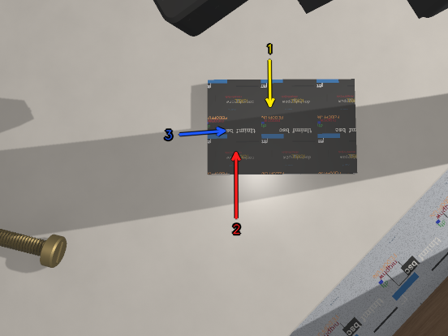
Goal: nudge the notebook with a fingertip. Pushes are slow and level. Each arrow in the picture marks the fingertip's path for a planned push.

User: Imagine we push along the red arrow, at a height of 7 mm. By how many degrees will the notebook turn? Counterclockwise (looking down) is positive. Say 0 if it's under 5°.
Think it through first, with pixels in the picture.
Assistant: The push goes from [236, 217] to [236, 153].
In the picture, it goes mostly up.
The center of mass is at [281, 127].
The push's line passes left of the center of mass.
Pushing up, left of the center of mass, turns it clockwise.
Answer: -16
